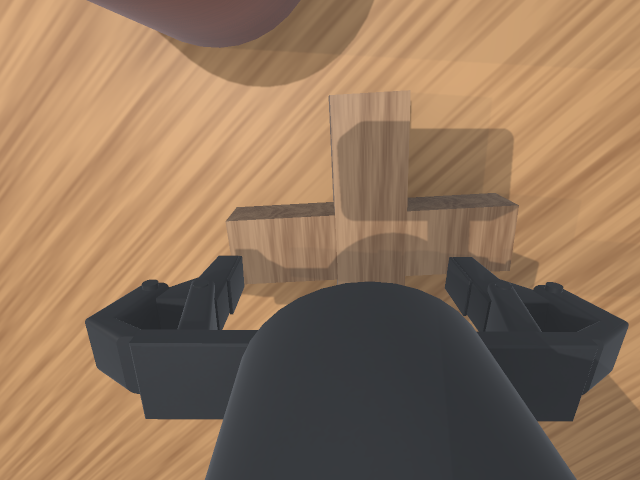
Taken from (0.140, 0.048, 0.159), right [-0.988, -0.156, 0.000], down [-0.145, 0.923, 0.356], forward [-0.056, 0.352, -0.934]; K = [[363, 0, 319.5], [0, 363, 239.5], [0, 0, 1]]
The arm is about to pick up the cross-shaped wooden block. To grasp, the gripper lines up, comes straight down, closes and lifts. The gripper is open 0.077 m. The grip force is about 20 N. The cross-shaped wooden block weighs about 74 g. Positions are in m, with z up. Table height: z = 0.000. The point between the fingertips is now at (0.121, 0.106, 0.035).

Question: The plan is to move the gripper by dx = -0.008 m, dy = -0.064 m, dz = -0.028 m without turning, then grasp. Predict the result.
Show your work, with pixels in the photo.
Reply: Open fingertips: (290, 96) and (487, 97)
Their height above the table: 0.007 m
Way in: clear.
The fingers overlap it by 0.013 m from their tips.
Width at the pads: 0.028 m
Once gripped, the pads press on it head-on.
Weight: about 74 g
Center of mass: (368, 237), 0.057 m horizontally from the middle of where it's gripped
The pads can hold that.
Answer: It's held firmly, and lifts cleanly.

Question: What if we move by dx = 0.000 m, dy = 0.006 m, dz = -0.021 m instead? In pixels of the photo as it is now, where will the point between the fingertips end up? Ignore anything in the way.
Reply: (339, 262)
